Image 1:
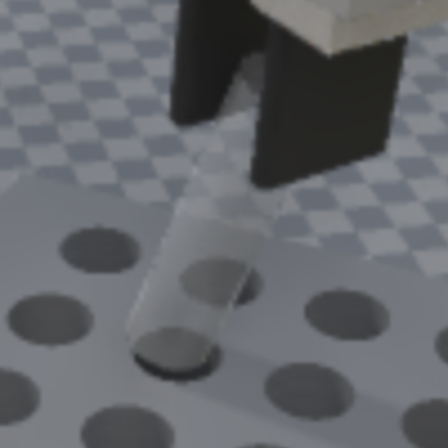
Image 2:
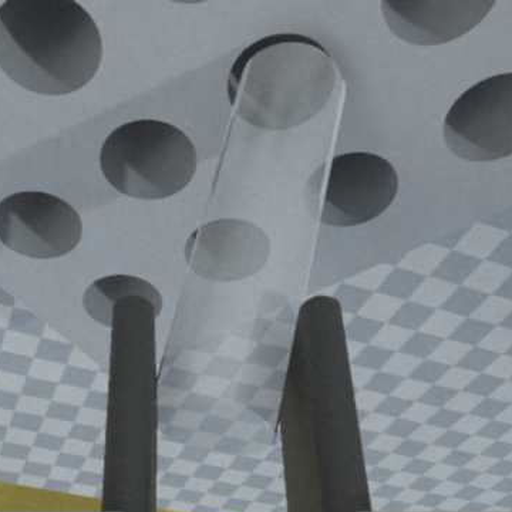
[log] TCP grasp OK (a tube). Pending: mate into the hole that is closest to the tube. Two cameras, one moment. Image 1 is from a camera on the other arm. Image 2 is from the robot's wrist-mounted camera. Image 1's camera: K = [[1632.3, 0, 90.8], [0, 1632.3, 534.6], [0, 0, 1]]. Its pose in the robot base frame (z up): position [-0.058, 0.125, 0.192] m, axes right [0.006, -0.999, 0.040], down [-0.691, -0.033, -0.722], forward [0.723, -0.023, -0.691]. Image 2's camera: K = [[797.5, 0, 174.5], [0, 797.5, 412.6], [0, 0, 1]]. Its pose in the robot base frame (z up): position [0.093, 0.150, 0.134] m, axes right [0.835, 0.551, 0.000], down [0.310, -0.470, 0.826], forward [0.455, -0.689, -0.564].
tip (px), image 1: (165, 342)
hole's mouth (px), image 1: (177, 354)
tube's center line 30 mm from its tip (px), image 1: (237, 188)
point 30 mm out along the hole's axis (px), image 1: (194, 179)
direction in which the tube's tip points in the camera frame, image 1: [-0.29, 0.61, 0.74]
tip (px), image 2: (294, 82)
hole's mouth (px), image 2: (280, 84)
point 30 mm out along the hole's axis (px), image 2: (302, 255)
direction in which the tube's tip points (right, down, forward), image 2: [0.23, -0.88, 0.42]
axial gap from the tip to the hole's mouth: 1.8 mm
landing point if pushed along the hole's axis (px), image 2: (292, 74)
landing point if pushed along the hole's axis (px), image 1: (164, 352)
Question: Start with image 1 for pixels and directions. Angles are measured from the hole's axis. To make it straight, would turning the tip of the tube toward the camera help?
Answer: Yes
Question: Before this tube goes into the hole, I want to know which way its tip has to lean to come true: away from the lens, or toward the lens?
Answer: Toward the lens
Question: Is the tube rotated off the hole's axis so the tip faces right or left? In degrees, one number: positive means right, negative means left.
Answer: -15
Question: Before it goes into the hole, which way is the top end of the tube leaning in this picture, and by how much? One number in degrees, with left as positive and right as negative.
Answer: -15°
